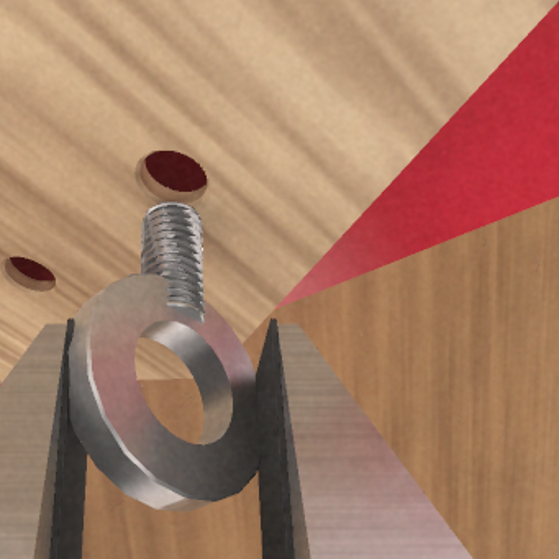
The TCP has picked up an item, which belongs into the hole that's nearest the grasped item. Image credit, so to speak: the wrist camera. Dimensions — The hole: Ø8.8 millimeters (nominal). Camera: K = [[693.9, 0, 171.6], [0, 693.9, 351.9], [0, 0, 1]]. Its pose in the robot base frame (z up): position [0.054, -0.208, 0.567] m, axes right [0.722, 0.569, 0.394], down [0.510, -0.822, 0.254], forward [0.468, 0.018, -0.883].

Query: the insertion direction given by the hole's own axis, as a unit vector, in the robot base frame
[0.00, 0.83, -0.56]
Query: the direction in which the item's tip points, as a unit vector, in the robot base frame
[-0.19, 0.71, -0.68]
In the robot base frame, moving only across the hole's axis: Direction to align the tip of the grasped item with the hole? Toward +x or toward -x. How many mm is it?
-x, 4 mm
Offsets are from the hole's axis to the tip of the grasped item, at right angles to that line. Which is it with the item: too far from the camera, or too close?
Too far from the camera, 5 mm.
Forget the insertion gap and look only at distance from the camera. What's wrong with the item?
Too far from the camera.
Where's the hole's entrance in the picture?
[172, 181]
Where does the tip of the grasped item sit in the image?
[171, 220]
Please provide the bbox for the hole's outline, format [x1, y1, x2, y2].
[138, 153, 206, 206]
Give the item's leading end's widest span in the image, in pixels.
58 px
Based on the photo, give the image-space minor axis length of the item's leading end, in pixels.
40 px
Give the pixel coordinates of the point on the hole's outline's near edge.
[180, 156]
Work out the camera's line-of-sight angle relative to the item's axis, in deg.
47 deg
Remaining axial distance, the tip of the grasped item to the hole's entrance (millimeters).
1 mm
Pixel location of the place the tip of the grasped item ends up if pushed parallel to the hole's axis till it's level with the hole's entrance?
[174, 213]
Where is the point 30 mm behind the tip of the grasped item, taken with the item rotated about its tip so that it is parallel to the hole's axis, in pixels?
[103, 419]
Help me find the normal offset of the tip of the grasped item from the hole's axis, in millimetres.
6 mm
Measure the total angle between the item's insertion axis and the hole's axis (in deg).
14 deg
